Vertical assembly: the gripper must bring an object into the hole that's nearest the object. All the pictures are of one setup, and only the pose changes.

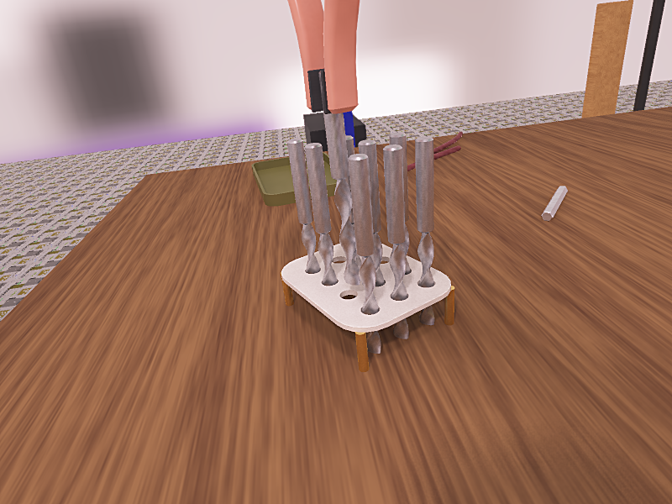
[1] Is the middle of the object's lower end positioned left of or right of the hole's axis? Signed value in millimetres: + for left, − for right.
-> -2.6
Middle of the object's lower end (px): x=352, y=282
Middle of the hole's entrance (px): x=348, y=294

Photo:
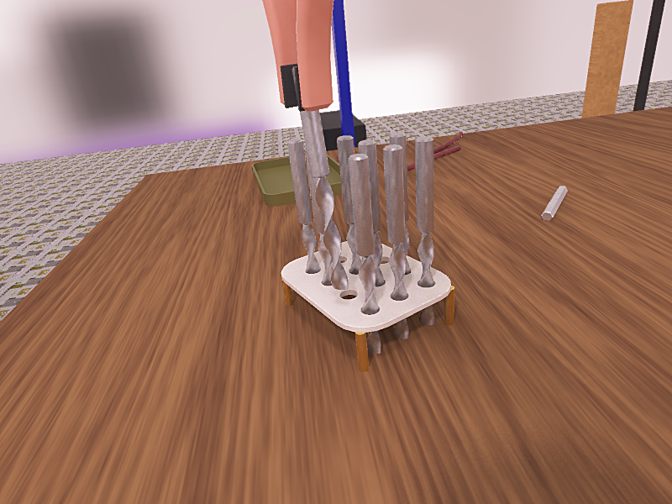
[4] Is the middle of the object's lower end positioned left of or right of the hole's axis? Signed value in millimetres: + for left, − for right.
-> +3.7
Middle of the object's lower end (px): x=340, y=288
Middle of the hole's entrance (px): x=348, y=294

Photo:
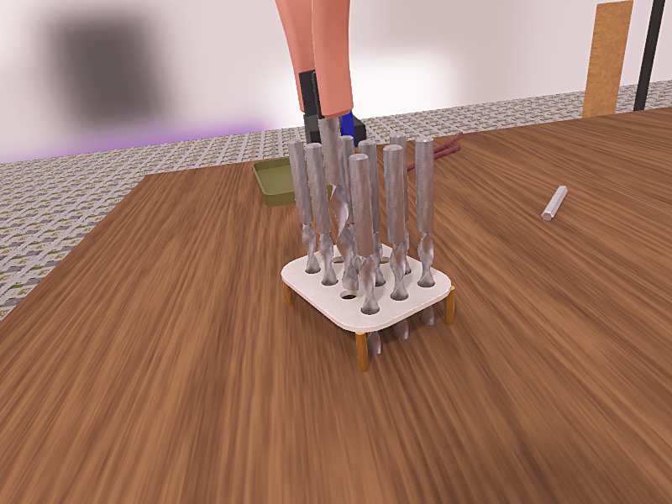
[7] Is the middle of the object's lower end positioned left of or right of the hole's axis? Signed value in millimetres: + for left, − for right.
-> -1.5
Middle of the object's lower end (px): x=351, y=288
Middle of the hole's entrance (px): x=348, y=294

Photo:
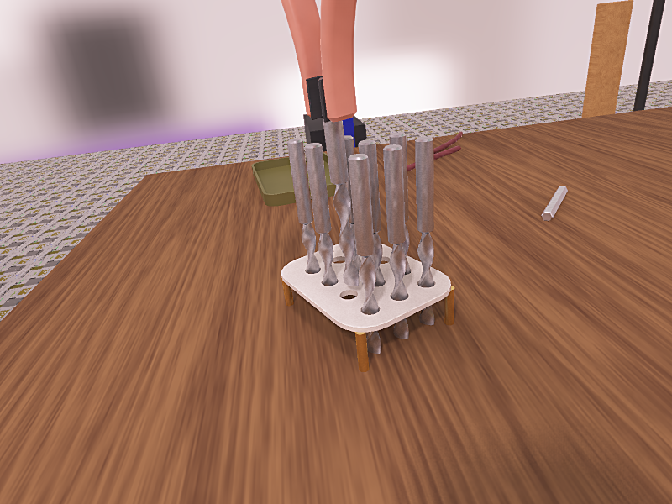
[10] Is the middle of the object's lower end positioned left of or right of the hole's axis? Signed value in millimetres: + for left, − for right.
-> -2.0
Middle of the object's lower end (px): x=351, y=283
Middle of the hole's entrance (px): x=348, y=294

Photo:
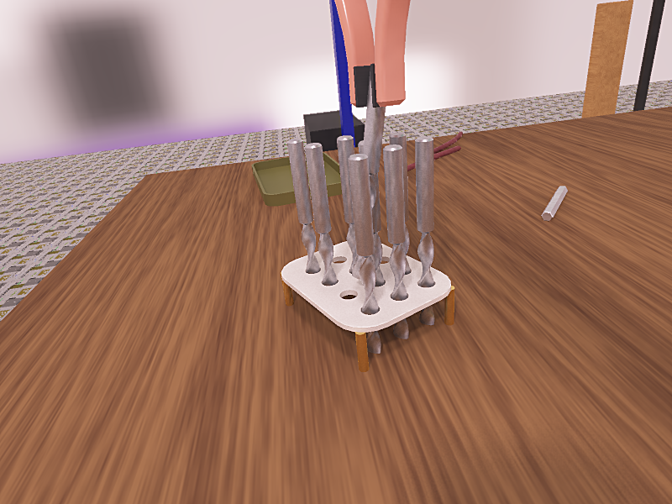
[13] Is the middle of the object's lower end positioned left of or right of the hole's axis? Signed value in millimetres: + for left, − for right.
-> -6.2
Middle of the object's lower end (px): x=359, y=277
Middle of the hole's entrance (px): x=348, y=294
